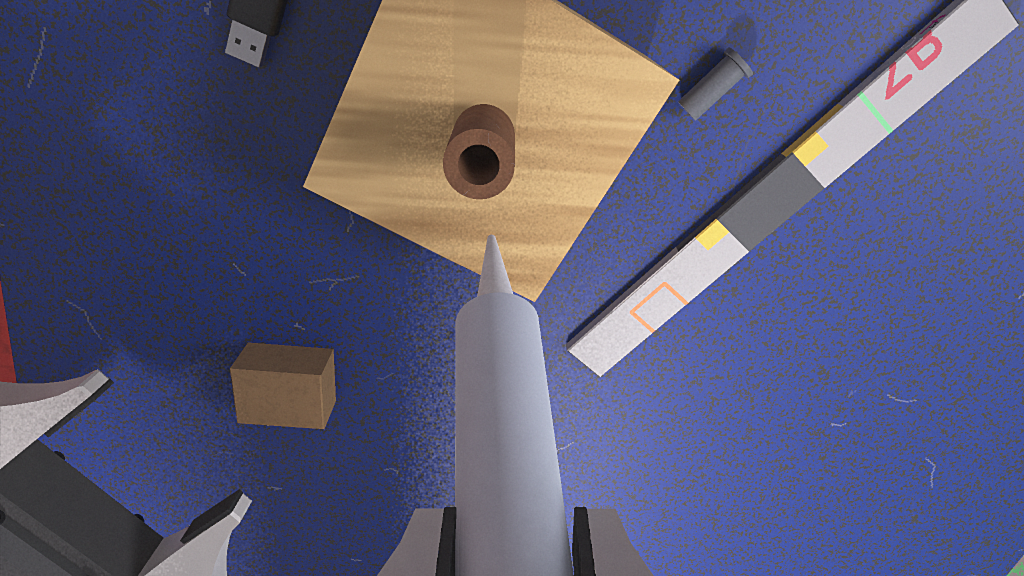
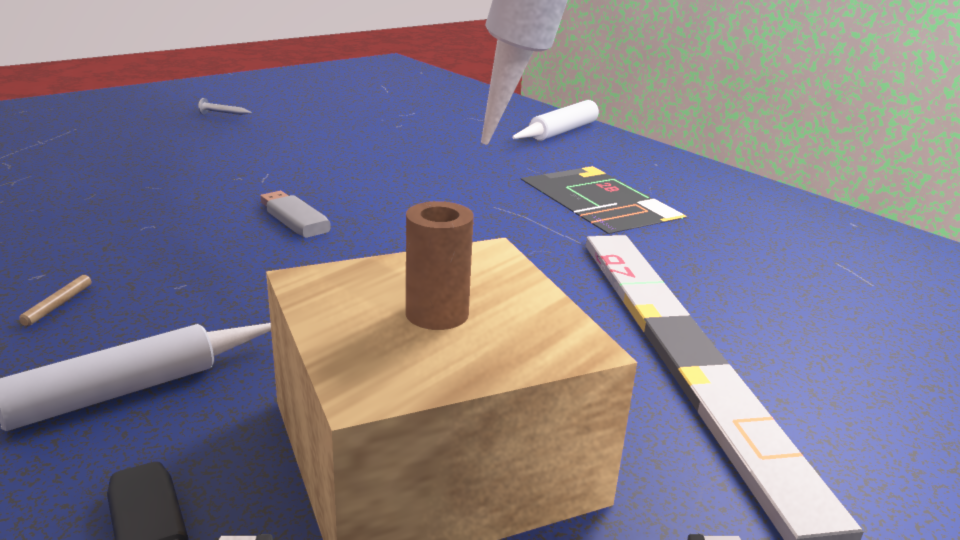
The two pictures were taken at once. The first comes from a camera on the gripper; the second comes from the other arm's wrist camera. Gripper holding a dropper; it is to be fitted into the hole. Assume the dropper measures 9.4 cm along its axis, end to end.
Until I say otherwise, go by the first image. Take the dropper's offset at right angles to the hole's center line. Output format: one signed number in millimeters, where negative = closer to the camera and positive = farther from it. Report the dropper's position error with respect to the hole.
10

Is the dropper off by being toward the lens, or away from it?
Away from the lens, 10 mm.

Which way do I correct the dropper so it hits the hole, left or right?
left

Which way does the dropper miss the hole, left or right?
right

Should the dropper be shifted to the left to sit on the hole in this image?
Yes

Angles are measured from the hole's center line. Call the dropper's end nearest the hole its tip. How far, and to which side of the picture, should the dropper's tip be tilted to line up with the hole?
6° to the right

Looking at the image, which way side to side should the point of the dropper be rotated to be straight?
Right

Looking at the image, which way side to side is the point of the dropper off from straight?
Left

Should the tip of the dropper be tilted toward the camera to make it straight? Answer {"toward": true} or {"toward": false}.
{"toward": false}

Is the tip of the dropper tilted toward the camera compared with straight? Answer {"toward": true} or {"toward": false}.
{"toward": true}
